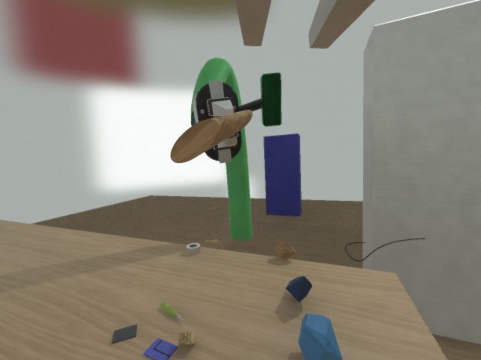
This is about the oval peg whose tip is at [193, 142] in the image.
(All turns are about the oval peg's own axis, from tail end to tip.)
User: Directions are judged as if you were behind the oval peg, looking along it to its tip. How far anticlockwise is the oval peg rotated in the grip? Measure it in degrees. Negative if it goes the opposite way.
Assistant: -31
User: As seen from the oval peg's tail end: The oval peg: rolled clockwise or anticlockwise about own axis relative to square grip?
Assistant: clockwise
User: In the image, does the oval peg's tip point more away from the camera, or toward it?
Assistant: toward
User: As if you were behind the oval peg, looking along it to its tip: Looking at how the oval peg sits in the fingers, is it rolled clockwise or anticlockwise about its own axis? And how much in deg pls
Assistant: clockwise, 31 degrees
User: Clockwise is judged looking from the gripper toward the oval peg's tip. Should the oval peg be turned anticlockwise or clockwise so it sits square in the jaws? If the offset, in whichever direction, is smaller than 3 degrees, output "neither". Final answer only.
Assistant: anticlockwise
